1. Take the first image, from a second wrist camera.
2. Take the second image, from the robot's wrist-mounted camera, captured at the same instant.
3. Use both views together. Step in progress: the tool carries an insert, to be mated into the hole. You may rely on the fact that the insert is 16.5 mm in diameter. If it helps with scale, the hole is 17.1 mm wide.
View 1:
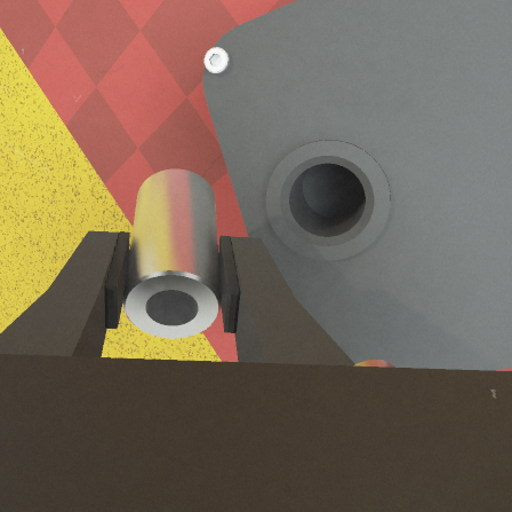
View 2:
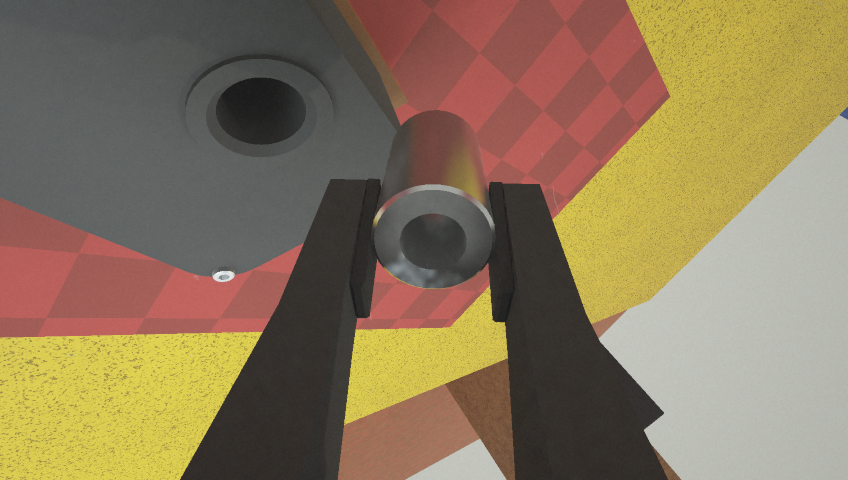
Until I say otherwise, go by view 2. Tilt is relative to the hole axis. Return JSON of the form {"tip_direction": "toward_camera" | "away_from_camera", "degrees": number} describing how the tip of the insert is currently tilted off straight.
{"tip_direction": "away_from_camera", "degrees": 29}
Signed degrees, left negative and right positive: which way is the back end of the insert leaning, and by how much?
-16°
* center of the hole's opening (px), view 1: (325, 201)
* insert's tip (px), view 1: (176, 202)
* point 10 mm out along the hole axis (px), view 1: (321, 208)
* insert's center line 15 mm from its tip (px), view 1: (174, 249)
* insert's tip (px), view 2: (435, 154)
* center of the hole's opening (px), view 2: (264, 119)
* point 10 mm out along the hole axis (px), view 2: (271, 156)
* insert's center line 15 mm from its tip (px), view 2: (434, 190)
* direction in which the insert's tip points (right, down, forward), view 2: [0.03, -0.54, 0.84]
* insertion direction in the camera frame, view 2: [-0.31, -0.82, 0.49]
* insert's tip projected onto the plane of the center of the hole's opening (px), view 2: (405, 87)
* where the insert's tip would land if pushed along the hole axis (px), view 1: (203, 190)
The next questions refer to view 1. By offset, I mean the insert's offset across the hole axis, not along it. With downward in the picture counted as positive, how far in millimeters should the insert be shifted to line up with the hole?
+1.3 mm
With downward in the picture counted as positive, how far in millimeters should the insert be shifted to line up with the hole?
+1.3 mm
